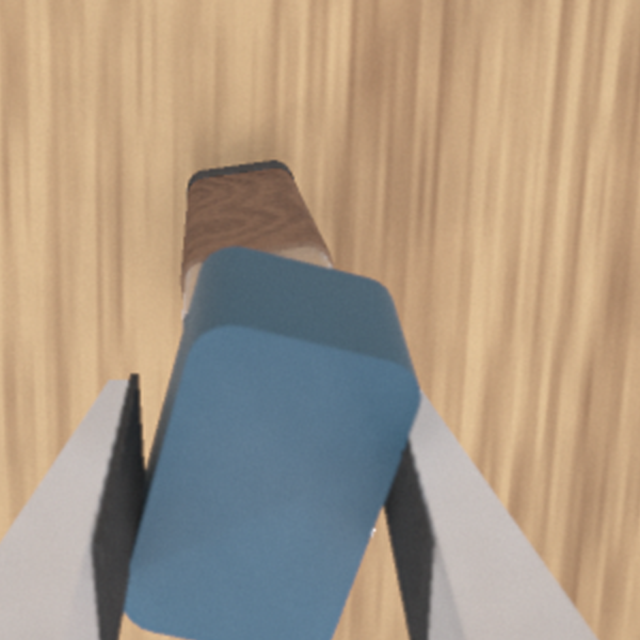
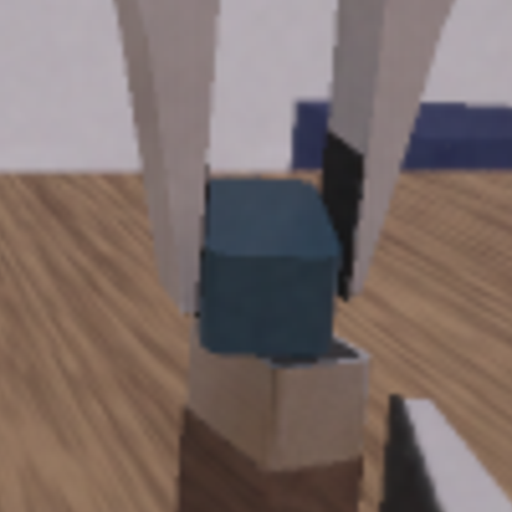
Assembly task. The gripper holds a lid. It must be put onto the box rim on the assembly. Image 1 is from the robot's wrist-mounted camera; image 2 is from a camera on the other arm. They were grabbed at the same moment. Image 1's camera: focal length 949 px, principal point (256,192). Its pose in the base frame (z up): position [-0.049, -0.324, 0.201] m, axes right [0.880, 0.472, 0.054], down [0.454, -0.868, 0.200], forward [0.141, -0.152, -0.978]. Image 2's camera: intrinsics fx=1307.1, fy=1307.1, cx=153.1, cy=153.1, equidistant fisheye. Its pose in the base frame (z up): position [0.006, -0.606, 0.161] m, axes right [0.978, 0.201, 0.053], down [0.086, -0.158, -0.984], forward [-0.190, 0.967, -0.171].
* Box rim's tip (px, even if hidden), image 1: (281,429)
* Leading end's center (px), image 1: (263,401)
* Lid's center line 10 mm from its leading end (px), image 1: (263,449)
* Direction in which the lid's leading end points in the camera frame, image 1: [0.00, -0.35, 0.94]
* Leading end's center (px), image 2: (256,309)
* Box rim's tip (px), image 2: (278,334)
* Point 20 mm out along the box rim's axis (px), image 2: (286,233)
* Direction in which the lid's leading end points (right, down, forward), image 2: [-0.05, 0.94, 0.33]
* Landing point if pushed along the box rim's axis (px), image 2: (255,326)
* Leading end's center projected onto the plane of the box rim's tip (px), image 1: (261,390)
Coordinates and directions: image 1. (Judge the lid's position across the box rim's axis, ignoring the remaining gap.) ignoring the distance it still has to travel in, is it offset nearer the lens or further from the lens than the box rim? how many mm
nearer the lens, 6 mm
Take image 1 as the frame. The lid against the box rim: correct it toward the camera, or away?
away
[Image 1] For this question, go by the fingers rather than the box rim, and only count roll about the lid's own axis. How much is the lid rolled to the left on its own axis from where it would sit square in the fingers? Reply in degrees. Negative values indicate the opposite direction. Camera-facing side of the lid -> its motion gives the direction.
-16
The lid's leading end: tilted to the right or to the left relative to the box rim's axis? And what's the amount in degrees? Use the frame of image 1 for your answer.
Right, 4 degrees
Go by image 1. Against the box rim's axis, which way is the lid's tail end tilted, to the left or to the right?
Left
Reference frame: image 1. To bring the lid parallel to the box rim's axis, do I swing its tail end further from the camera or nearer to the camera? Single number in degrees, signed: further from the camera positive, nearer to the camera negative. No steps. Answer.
-8
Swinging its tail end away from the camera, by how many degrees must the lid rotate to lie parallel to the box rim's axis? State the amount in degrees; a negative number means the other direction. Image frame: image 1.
-8
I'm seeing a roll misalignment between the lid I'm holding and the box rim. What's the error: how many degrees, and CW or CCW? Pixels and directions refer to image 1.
22° CW
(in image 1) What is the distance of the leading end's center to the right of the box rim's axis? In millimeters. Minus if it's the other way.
-2
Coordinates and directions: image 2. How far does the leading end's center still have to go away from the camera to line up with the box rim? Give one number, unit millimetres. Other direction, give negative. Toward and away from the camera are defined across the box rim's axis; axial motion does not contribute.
-4
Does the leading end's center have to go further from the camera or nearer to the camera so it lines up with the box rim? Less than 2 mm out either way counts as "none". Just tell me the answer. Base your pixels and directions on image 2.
Nearer
